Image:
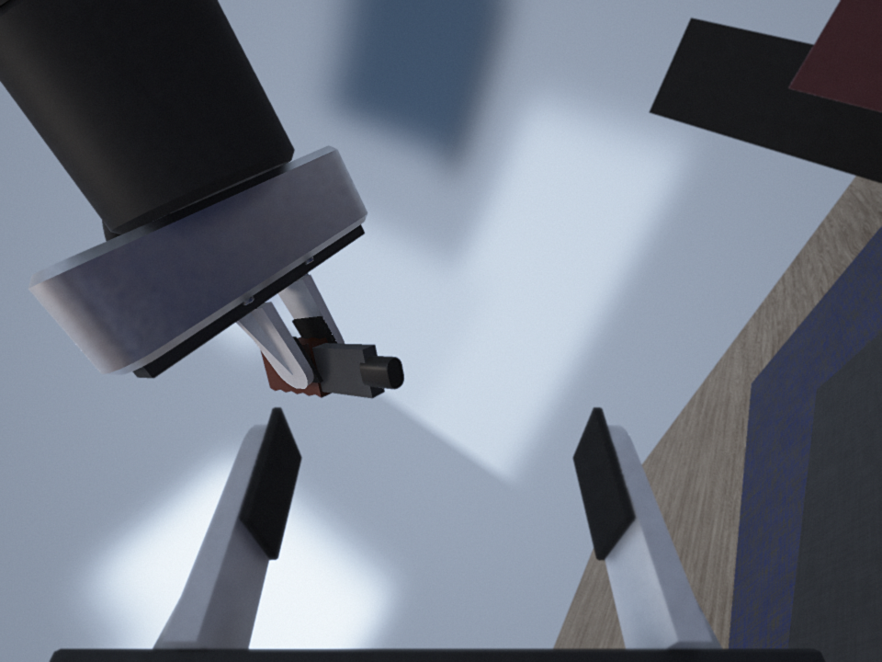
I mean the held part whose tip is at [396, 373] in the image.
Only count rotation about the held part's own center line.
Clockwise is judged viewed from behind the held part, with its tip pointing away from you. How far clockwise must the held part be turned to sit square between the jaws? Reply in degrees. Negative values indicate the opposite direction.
18
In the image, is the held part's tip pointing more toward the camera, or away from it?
Toward
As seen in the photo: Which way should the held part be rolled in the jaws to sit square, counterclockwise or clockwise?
Counterclockwise
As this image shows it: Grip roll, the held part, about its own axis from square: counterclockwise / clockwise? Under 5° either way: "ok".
Clockwise
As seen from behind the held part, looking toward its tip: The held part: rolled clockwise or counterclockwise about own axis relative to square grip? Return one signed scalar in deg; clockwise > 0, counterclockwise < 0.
-18
